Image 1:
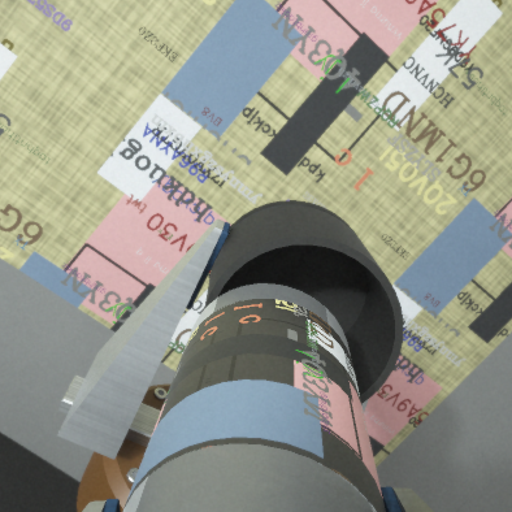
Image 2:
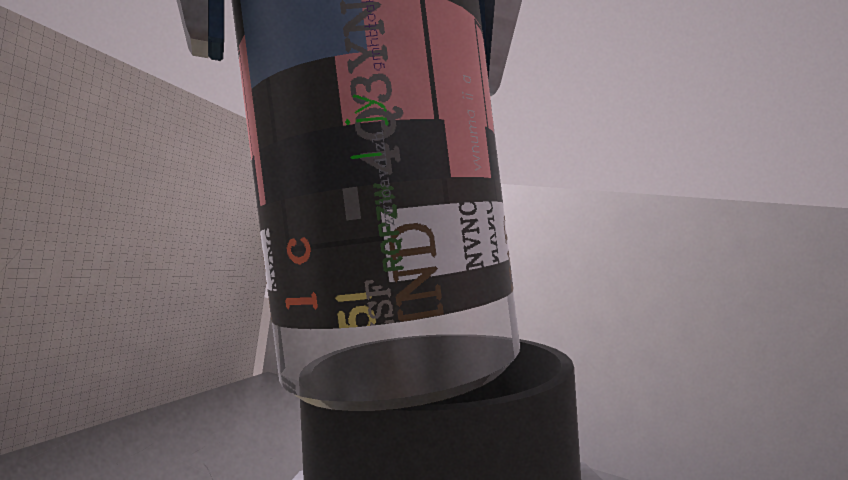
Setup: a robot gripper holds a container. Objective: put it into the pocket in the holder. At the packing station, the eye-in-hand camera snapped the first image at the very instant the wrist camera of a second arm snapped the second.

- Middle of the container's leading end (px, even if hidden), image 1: (267, 355)
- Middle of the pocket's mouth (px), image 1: (301, 332)
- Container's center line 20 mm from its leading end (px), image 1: (263, 405)
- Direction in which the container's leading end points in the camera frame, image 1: [0.13, -0.22, 0.97]
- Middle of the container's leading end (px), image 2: (402, 366)
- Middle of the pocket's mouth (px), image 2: (434, 360)
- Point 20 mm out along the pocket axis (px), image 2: (428, 248)
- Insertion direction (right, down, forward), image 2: [0.05, 1.00, -0.03]
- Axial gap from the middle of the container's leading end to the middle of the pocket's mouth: 1 mm
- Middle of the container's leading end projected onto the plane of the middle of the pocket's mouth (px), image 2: (402, 375)
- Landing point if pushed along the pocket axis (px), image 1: (267, 352)
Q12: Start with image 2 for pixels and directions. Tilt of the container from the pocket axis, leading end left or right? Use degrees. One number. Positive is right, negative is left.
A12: 4
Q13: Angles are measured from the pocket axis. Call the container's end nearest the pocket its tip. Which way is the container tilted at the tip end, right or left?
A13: Right
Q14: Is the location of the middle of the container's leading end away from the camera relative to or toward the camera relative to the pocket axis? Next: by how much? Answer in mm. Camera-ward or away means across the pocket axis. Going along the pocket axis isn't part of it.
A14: 8 mm toward
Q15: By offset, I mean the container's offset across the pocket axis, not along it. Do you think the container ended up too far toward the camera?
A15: Yes
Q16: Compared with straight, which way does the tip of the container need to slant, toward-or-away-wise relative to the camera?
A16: Toward the camera
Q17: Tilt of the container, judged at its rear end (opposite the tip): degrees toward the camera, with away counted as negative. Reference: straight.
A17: 2°
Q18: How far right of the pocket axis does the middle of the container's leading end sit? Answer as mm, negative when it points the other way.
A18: -5
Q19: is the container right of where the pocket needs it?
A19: no
